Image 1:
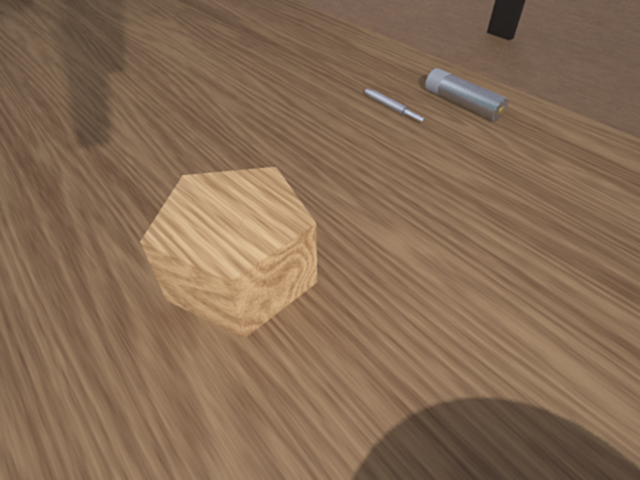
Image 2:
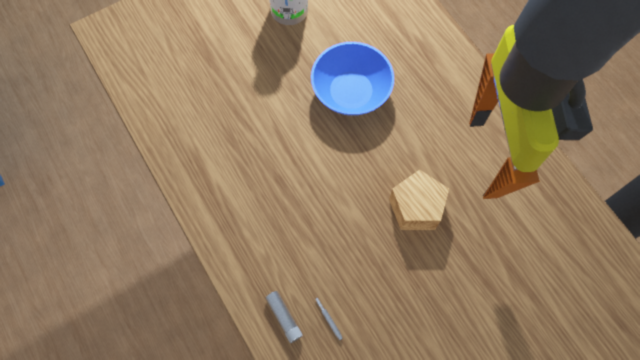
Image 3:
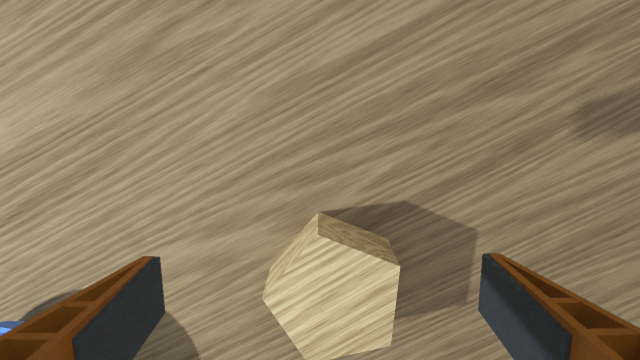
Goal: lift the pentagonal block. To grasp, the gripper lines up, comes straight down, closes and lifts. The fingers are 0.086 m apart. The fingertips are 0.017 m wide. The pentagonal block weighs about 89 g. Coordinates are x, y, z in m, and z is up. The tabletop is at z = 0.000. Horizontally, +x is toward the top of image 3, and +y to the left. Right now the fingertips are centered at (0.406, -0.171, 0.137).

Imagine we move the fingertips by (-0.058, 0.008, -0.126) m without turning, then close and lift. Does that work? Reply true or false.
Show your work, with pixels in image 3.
Open fingertips: (236, 278) and (379, 276)
Their height above the table: 0.010 m
Way in: a finger hits the pentagonal block at (388, 288).
Answer: false

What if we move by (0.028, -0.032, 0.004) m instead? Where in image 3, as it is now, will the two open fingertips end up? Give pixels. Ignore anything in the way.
(277, 187) and (624, 184)

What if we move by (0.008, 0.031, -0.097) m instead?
(172, 181) and (345, 180)

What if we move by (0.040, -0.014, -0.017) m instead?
(222, 132) and (516, 129)

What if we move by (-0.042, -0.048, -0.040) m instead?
(334, 336) and (556, 334)

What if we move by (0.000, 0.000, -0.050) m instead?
(210, 226) and (431, 224)

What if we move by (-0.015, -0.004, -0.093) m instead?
(242, 227) and (415, 226)
